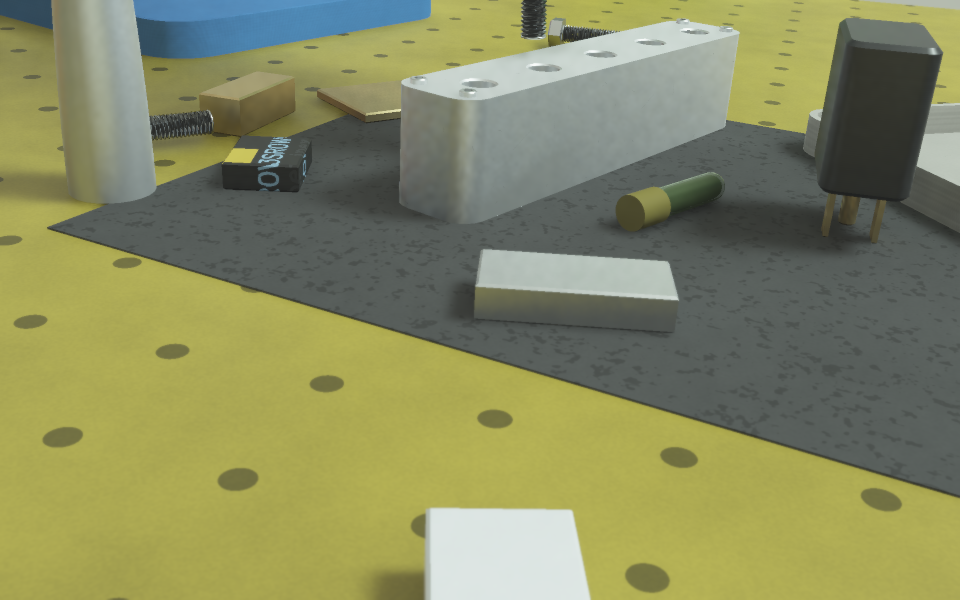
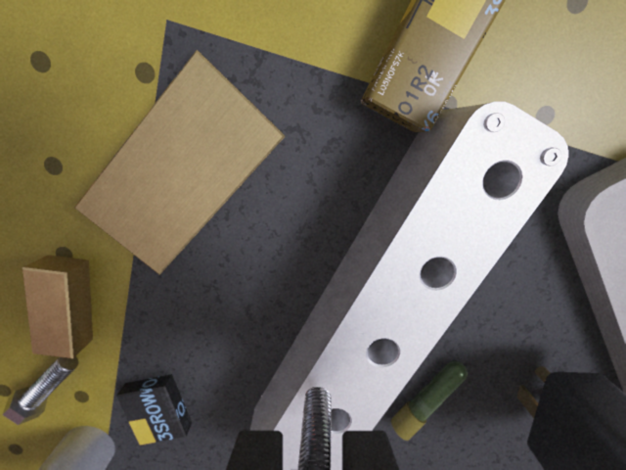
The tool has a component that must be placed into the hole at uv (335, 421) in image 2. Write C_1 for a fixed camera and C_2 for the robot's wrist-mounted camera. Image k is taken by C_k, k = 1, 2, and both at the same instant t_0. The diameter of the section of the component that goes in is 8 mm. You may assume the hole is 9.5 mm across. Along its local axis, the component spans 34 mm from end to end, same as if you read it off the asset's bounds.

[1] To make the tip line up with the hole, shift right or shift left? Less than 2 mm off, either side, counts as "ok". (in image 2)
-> Right

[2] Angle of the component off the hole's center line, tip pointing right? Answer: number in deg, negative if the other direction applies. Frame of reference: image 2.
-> 3

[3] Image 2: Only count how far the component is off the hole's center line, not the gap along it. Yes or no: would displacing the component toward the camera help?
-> No

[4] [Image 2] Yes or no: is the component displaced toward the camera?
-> Yes

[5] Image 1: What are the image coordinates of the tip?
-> [533, 37]

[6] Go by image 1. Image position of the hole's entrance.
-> [543, 67]

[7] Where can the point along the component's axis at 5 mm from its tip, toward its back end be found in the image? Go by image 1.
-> [533, 20]

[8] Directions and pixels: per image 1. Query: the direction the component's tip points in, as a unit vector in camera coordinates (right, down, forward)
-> [0.00, 0.91, 0.42]

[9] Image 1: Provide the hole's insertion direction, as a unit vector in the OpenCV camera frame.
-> [-0.05, 0.90, 0.43]

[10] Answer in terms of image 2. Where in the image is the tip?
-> [317, 396]

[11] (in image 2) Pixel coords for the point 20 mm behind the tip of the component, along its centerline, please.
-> [314, 462]

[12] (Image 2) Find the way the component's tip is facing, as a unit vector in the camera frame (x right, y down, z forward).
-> [0.05, -0.28, 0.96]

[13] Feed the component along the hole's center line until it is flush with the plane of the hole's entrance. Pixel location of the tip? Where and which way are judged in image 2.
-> [317, 383]

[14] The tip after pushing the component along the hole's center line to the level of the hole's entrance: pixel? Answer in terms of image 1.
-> [532, 55]
